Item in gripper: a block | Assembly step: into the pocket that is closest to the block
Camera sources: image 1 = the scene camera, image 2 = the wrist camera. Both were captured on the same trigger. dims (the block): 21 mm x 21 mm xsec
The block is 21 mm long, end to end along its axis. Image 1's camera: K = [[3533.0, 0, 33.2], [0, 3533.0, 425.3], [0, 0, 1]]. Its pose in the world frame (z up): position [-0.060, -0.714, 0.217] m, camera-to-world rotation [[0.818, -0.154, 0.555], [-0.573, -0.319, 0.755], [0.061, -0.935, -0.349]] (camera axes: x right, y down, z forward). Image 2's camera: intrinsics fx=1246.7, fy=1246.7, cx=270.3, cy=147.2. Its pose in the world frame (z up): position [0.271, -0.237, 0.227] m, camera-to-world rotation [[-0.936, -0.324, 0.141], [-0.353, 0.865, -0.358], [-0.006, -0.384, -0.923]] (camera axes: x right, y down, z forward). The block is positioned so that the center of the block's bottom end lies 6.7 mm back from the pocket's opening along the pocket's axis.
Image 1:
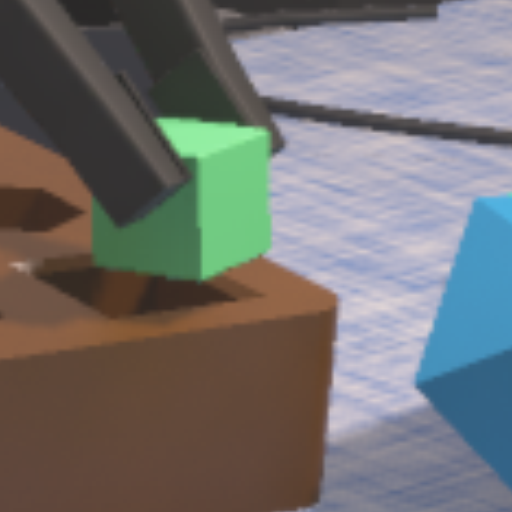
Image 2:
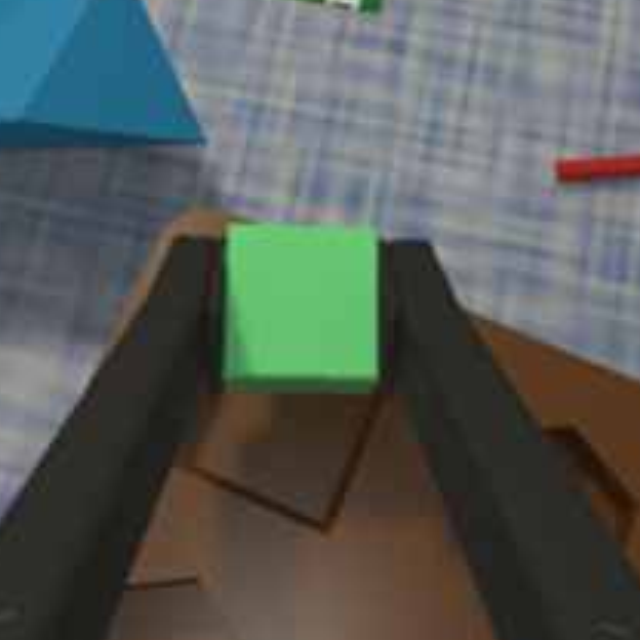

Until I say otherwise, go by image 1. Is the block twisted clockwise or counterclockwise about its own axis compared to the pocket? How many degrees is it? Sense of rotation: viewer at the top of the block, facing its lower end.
22° counterclockwise
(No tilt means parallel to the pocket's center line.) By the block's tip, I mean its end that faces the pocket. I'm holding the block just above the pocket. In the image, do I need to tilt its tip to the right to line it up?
No
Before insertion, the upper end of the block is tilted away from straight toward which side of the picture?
Left
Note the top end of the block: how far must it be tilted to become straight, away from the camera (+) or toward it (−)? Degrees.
-3°
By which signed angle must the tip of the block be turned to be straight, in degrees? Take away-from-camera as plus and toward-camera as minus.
+3°
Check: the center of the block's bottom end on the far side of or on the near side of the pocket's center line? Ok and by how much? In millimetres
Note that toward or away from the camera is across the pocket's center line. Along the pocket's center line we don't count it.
8.4 mm to the near side
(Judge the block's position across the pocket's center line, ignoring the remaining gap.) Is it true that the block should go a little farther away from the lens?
Yes
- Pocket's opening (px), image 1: [137, 280]
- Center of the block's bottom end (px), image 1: [182, 260]
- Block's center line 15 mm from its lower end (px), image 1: [180, 170]
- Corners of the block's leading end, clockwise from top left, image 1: [98, 266], [165, 239], [266, 253], [200, 281]
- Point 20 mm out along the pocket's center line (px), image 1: [146, 164]
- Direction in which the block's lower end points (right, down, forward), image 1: [0.04, 0.95, 0.30]
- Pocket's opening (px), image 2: [275, 400]
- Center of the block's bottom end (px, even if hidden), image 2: [297, 322]
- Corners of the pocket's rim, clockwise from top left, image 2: [231, 288], [389, 355], [322, 520], [157, 446]
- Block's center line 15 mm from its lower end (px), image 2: [300, 307]
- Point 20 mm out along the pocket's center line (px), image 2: [274, 371]
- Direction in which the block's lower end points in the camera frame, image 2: [-0.01, 0.28, 0.96]
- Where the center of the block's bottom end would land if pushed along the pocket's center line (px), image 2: [297, 333]
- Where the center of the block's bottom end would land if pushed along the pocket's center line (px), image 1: [179, 298]
